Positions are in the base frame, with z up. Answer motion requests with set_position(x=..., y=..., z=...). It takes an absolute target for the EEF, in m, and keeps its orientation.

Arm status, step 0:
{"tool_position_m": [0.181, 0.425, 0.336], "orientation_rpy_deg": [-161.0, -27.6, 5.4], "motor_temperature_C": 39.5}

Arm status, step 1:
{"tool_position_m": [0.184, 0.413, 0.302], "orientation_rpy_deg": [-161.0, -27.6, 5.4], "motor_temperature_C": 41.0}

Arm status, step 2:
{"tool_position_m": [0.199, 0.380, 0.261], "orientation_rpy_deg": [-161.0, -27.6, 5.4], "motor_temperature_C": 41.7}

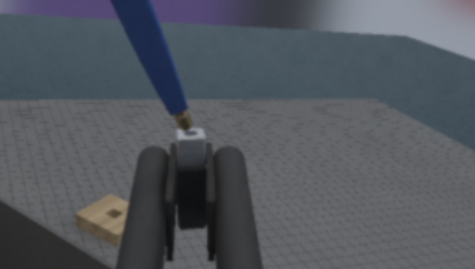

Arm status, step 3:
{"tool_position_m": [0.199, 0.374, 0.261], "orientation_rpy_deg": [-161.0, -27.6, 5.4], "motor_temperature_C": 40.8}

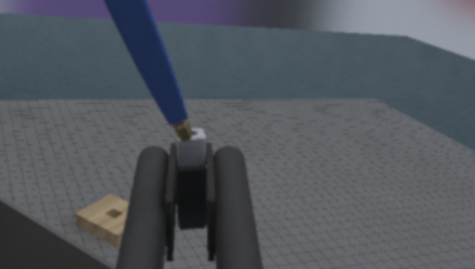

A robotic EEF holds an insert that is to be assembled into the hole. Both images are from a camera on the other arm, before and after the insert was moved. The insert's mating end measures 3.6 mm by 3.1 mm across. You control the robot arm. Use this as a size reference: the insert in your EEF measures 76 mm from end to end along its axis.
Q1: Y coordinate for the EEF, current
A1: 0.374
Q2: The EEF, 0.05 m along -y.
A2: set_position(x=0.199, y=0.324, z=0.261)
